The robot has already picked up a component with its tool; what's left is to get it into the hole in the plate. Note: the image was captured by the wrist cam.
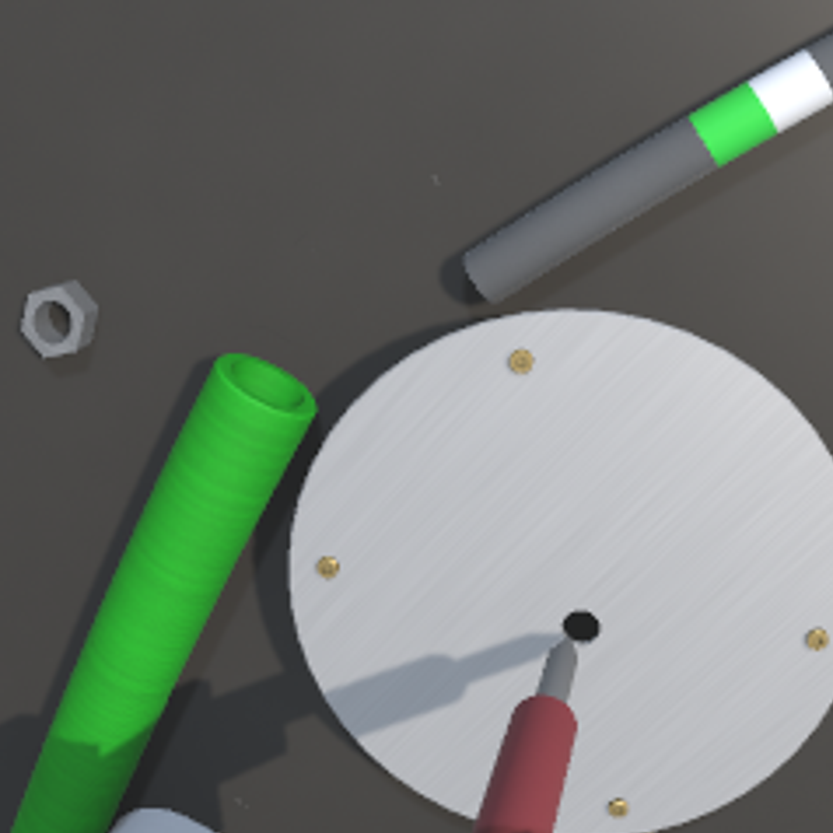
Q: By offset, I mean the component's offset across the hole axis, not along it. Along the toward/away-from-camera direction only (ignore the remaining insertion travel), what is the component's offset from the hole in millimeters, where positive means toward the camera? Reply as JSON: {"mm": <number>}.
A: {"mm": -1}
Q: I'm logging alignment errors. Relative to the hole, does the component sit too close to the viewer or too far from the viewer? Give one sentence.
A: It sits too far from the viewer.
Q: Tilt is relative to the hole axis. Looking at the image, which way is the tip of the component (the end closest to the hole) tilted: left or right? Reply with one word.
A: right
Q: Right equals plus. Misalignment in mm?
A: -2 mm
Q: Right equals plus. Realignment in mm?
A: 2 mm
